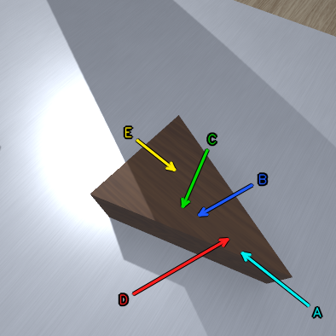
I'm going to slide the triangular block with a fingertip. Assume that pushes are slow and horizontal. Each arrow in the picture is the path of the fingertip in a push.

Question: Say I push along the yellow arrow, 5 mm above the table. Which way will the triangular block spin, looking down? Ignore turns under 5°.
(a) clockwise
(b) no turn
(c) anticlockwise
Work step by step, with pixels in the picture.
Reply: The push goes from [137, 140] to [174, 169].
In the picture, it goes mostly right.
The center of mass is at [181, 200]. Projected to the push's height, it's at [181, 209].
The push's line passes above the center of mass.
Pushing right, above the center of mass, turns it clockwise.
Answer: a
